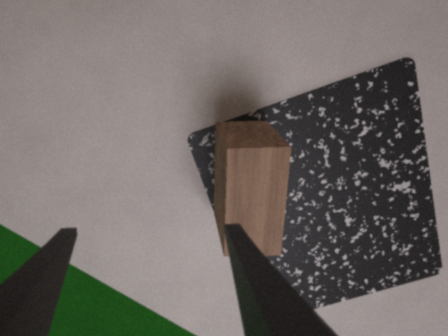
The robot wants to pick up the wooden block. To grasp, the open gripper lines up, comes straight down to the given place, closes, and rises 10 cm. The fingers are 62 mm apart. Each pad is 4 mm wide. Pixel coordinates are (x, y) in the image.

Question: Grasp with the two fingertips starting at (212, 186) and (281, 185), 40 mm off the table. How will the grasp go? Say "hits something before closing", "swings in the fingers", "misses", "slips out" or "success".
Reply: success
